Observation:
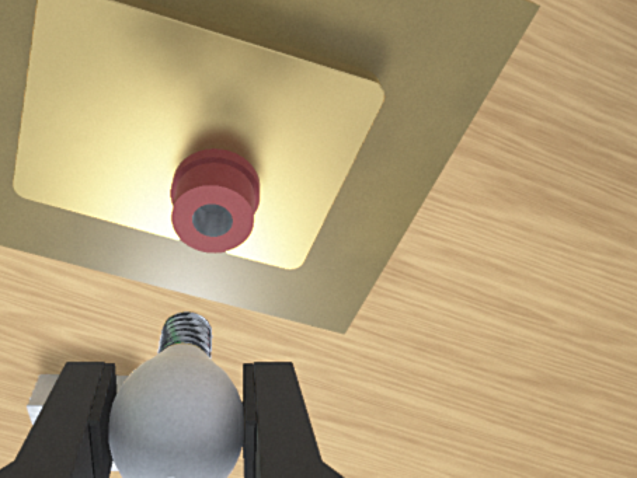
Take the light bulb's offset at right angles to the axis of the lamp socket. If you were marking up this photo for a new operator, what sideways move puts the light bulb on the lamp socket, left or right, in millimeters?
Right, 3.1 mm
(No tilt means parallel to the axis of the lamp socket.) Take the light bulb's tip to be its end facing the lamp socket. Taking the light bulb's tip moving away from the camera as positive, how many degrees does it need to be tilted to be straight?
-11°
